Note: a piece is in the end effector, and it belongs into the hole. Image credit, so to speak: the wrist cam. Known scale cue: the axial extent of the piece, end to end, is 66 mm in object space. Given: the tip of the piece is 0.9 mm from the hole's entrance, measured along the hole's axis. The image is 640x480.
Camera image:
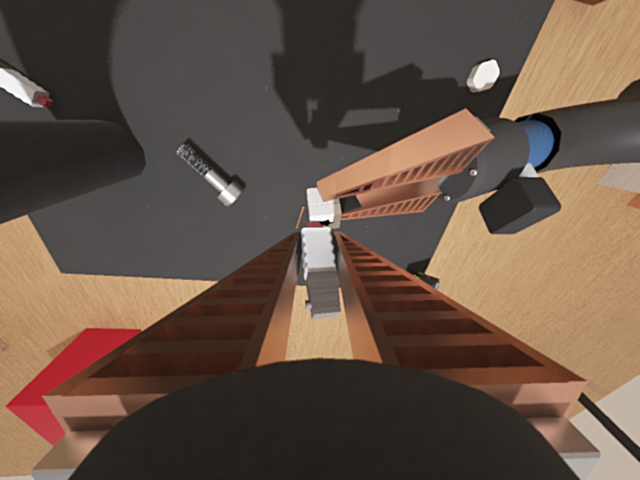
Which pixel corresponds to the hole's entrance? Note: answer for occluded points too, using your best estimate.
(325, 223)
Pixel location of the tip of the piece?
(314, 225)
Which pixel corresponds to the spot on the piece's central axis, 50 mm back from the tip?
(322, 289)
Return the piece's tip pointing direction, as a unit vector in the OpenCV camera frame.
[-0.12, -0.85, 0.51]
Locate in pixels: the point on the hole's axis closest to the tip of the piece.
(325, 224)
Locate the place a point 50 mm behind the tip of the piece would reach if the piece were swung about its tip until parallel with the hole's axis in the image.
(322, 292)
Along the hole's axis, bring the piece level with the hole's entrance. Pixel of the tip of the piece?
(314, 224)
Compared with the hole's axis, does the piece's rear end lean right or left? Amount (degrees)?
right, 1 degree
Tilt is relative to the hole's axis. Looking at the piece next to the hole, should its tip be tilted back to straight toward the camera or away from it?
Its tip should be tilted back toward the camera.
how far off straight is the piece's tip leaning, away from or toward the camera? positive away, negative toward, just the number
+7°
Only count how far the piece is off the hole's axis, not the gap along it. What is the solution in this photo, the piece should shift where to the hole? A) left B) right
B
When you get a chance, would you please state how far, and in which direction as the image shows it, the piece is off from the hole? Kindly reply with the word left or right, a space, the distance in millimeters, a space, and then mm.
left 9 mm
